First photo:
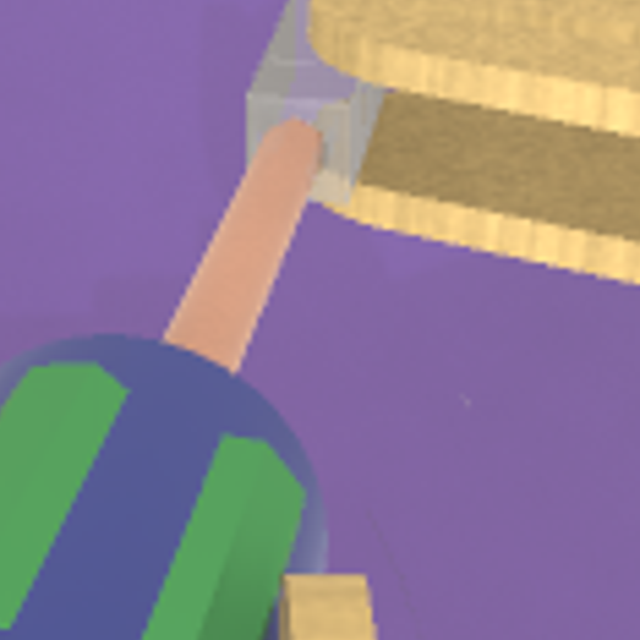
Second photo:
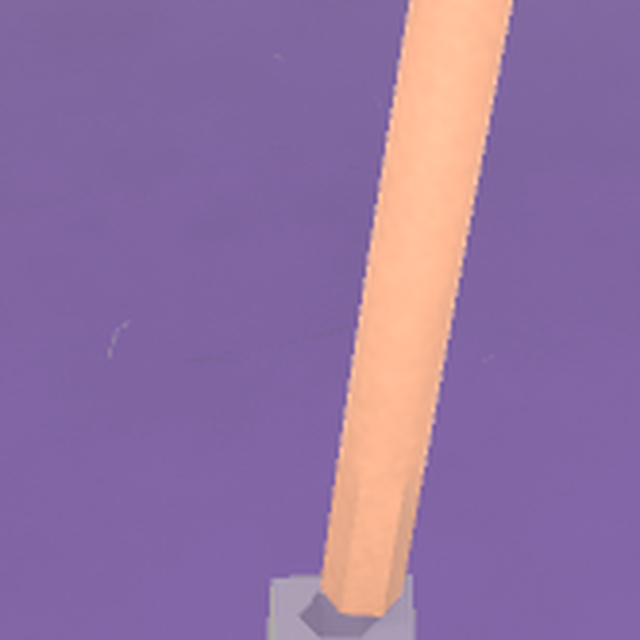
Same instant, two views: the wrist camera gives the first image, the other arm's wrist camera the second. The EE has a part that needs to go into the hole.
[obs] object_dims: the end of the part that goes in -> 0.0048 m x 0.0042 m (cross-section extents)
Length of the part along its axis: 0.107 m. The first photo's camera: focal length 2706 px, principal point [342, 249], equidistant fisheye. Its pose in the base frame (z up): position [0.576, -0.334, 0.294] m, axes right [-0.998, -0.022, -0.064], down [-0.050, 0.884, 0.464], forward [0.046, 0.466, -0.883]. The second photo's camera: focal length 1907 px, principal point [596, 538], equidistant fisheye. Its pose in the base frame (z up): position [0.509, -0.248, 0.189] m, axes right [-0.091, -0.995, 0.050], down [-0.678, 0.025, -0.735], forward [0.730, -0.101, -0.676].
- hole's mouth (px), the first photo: [297, 152]
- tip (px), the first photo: [294, 145]
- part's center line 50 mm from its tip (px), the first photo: [184, 390]
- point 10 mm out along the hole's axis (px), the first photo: [274, 210]
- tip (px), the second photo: [360, 594]
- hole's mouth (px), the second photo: [340, 614]
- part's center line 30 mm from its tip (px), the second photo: [435, 143]
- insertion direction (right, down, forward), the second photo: [-0.04, 0.79, 0.61]
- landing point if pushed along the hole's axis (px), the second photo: [361, 613]
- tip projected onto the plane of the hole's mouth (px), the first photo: [297, 137]
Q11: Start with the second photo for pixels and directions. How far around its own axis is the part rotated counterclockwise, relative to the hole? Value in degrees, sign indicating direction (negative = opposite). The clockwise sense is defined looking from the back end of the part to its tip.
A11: 1
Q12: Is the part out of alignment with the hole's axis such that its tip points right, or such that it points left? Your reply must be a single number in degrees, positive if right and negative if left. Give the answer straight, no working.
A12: -9
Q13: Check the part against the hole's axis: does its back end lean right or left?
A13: right
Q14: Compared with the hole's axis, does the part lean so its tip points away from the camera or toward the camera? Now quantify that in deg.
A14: away, 2 degrees
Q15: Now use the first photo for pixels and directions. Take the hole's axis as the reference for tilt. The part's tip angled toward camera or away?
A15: away
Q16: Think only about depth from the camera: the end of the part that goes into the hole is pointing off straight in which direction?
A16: Away from the camera
